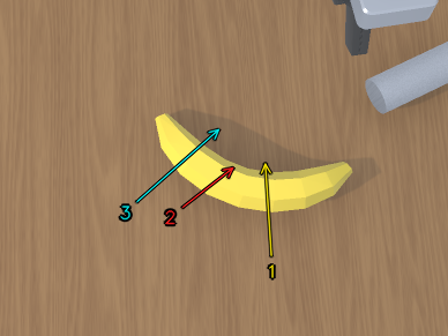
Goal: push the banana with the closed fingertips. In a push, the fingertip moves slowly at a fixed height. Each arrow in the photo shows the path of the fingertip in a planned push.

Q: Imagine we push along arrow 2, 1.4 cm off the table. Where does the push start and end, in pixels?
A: From [182, 207] to [232, 168]

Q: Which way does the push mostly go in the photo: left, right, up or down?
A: right

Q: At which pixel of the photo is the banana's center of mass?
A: [246, 176]

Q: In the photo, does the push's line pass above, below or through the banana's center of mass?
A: Above it

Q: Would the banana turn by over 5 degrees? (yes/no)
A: yes
